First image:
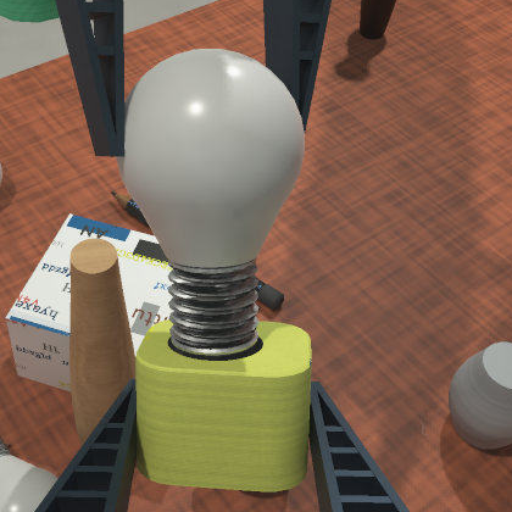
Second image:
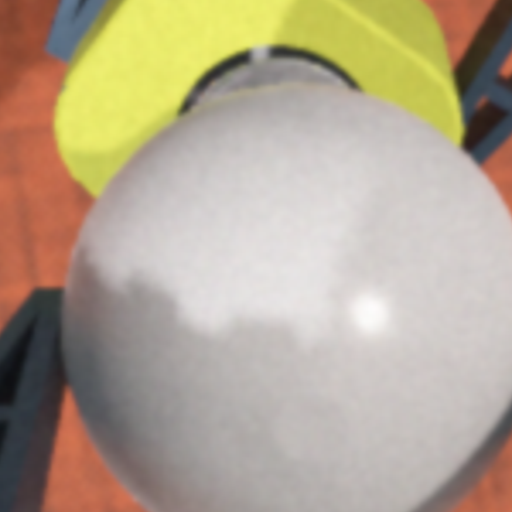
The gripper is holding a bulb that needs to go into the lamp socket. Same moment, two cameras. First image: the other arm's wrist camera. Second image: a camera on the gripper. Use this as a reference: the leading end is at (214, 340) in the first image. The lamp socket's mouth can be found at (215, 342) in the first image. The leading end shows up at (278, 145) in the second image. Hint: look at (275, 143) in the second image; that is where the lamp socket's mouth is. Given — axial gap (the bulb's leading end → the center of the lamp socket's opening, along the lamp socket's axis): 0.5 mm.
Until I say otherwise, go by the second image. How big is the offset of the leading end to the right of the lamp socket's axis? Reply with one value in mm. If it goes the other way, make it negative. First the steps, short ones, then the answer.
Leading end at (278, 145), lamp socket at (275, 143)
Gap along the axis ≈ 0.5 mm
Pushed straight in, it lands at (278, 143)
Its miss has a component of 2.9 px to the right
Scale that way ≈ 11.47 px/mm
Offset = 2.9 / 11.47 = 0.3 mm
=> 0.3
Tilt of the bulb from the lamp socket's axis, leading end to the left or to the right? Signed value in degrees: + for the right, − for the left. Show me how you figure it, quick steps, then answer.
Leading end at (278, 145)
50 mm back along its center line: (308, 400)
If it were straight, that would be at (276, 399)
The difference has a component of 31.2 px to the right
At about 15.15 px/mm, that's 31.2 / 15.15 = 2.1 mm
Its tail end leans asin(2.1 / 50) = 2° that way, so its leading end points to the left
=> -2
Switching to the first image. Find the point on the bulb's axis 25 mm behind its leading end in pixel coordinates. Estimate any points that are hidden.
(211, 211)
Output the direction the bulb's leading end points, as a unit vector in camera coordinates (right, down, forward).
[0.02, 0.97, 0.22]
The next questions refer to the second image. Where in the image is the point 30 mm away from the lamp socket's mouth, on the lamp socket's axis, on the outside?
(274, 278)
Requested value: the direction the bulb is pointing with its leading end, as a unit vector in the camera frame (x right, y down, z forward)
[-0.03, -0.24, 0.97]
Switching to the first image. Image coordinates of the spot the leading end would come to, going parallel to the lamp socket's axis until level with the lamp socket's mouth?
(214, 342)
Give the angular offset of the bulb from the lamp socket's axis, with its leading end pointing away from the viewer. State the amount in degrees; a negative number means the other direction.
1
